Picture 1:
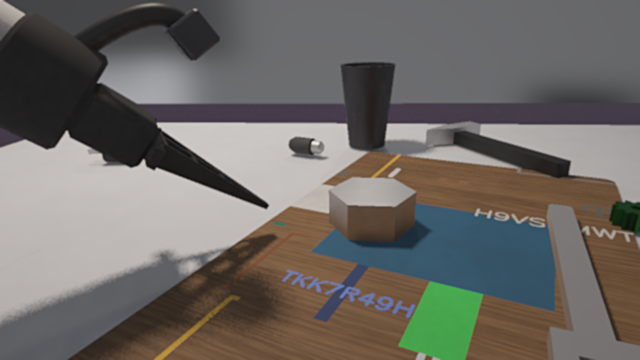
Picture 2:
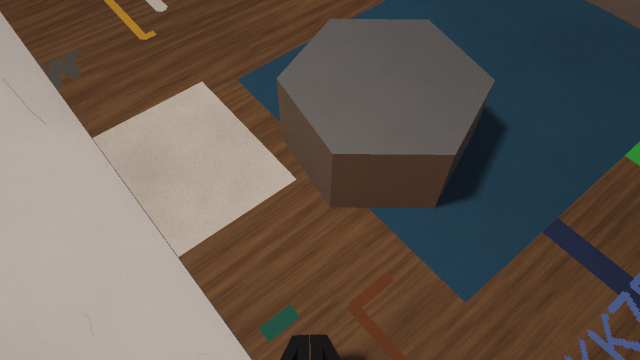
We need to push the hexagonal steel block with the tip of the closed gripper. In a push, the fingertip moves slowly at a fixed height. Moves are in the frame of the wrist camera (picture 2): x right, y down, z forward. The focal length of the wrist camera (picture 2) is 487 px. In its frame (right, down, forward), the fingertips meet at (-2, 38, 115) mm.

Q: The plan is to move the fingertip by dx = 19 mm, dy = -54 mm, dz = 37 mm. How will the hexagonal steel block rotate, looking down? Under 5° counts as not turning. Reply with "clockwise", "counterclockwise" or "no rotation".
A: no rotation

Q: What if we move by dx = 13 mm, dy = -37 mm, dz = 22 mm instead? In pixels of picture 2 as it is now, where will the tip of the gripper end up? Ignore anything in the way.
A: (357, 186)

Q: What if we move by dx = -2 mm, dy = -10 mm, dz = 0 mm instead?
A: (302, 301)

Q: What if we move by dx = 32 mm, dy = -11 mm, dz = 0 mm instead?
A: (444, 296)
